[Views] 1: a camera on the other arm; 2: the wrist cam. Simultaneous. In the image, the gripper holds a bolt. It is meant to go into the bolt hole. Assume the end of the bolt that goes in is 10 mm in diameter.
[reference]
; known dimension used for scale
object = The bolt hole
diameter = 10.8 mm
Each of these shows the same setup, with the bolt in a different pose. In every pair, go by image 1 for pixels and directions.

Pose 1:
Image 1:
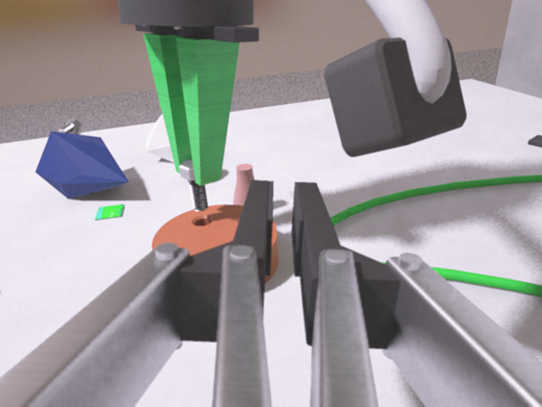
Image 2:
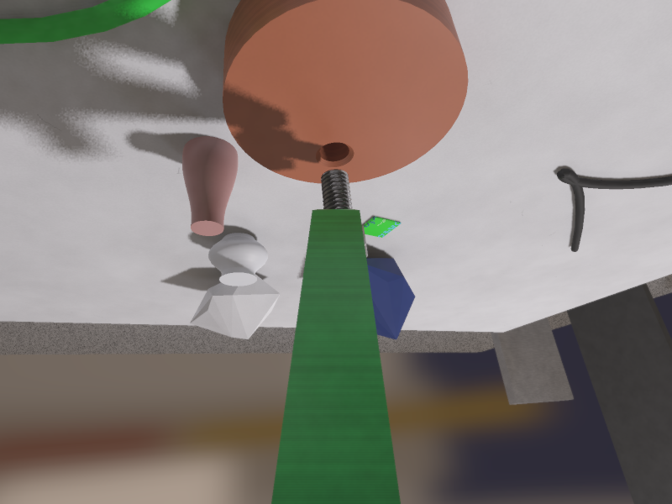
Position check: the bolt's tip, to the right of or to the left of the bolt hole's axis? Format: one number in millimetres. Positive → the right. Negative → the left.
0.2

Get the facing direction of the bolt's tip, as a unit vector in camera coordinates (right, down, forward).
[0.05, 0.88, 0.48]

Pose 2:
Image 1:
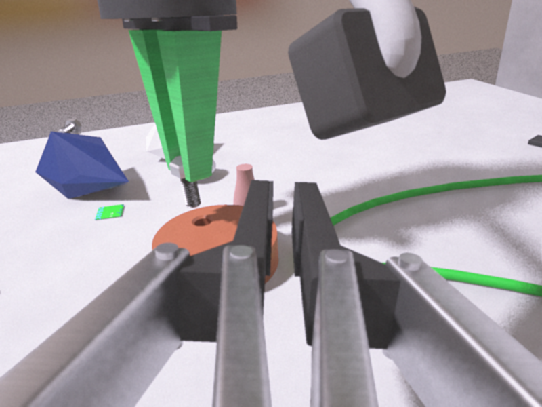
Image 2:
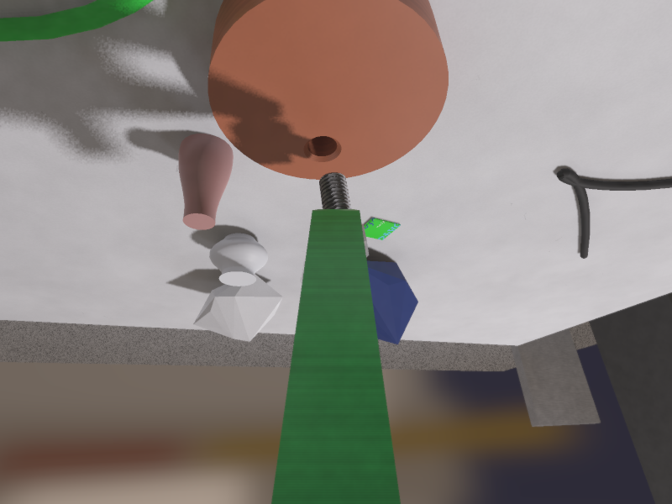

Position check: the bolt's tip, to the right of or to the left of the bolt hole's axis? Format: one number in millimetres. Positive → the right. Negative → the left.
-3.9

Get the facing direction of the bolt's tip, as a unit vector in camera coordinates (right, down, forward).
[0.08, 0.84, 0.54]

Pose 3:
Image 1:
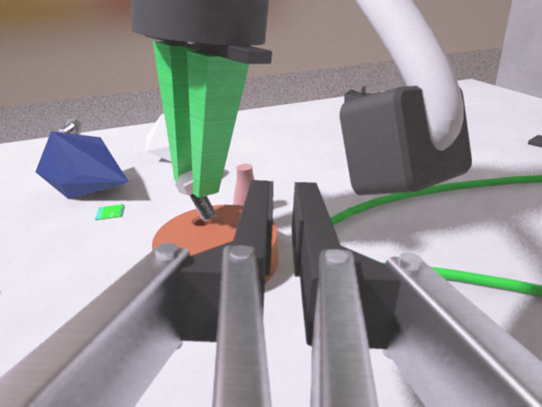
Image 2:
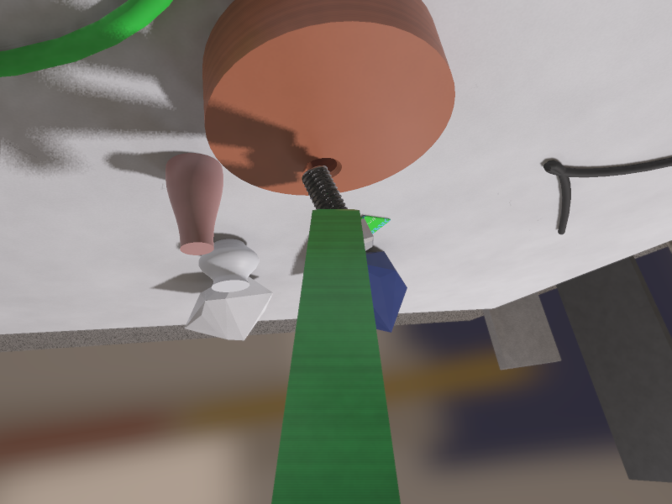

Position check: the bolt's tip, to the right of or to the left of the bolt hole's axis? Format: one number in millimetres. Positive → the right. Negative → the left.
4.5

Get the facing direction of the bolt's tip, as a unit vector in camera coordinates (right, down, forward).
[0.33, 0.77, 0.54]

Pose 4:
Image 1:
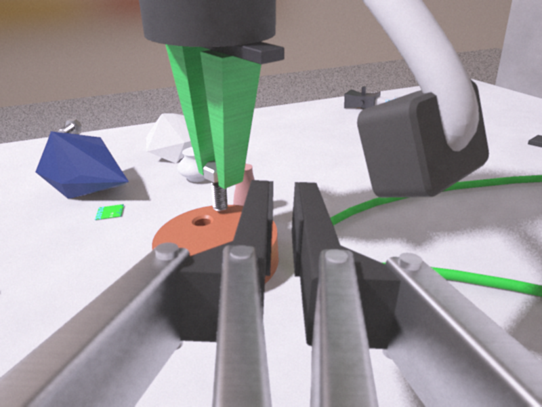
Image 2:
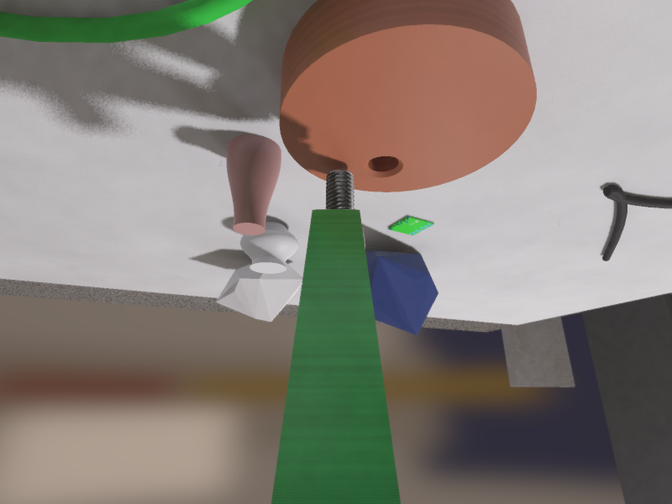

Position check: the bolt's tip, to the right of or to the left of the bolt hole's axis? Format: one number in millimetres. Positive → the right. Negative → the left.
12.6

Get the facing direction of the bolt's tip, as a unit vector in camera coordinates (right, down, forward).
[-0.01, 0.85, 0.53]
